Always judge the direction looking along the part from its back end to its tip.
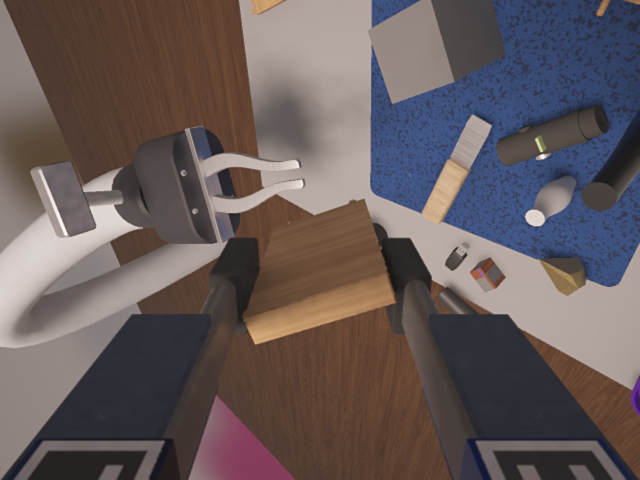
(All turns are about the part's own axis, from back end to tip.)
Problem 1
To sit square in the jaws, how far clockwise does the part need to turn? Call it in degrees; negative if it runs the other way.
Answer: 20
